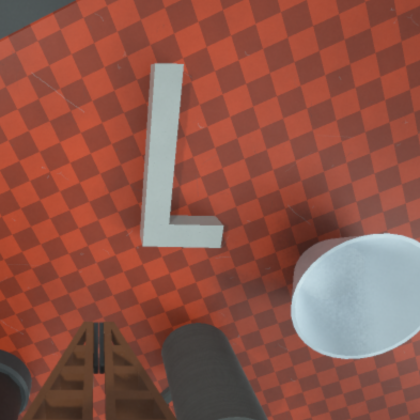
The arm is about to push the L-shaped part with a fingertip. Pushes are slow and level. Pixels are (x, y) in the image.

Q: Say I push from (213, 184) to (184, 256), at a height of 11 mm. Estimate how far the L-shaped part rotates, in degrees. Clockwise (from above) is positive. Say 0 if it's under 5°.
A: 15

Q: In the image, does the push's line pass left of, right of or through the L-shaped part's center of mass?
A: Right of it

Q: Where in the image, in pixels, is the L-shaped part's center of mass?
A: (167, 177)
